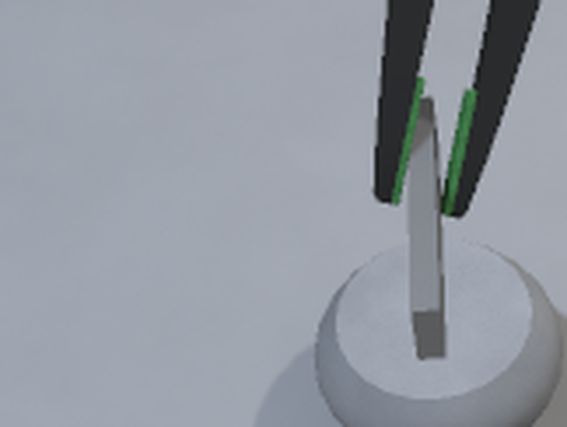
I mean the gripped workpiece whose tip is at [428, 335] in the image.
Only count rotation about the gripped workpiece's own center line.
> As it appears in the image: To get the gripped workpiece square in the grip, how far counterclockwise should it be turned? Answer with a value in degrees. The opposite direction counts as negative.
-23
